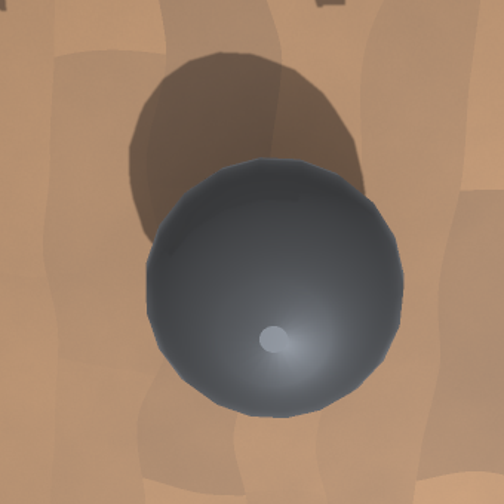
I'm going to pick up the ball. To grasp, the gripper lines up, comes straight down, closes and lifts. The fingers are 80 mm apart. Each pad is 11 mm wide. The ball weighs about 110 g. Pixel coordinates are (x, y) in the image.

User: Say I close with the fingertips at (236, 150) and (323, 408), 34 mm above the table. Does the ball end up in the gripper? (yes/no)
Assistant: yes
